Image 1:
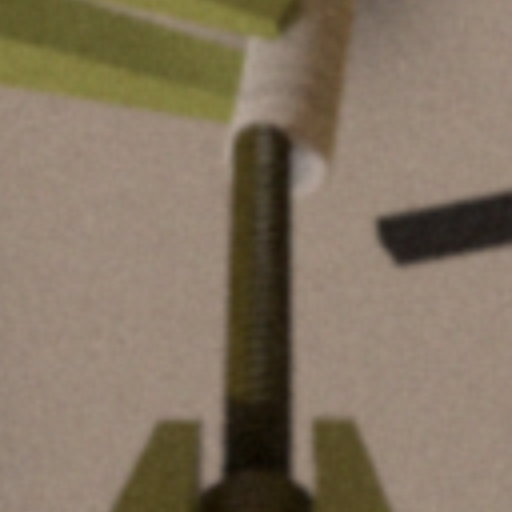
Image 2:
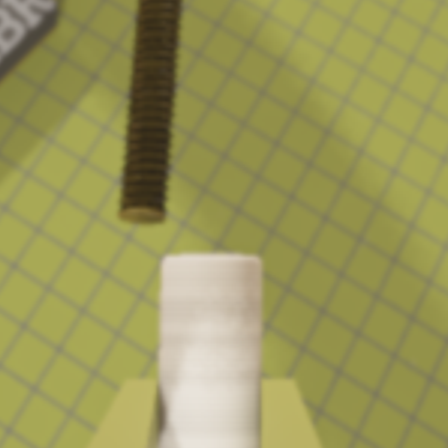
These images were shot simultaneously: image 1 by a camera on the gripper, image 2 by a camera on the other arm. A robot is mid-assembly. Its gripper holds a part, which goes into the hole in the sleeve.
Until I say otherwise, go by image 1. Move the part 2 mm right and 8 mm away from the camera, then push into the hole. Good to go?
No. Swing the part's tail end 8 degrees left, pivoting on its tip. Then make that move, and guide it straight in.
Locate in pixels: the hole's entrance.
(277, 164)
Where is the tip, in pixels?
(262, 140)
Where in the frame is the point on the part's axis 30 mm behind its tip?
(257, 422)
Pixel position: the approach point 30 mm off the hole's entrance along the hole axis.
(228, 429)
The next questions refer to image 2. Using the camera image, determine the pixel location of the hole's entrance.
(211, 257)
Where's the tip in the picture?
(142, 219)
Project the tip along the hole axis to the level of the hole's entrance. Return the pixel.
(140, 258)
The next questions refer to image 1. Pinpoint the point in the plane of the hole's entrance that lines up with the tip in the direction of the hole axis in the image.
(268, 109)
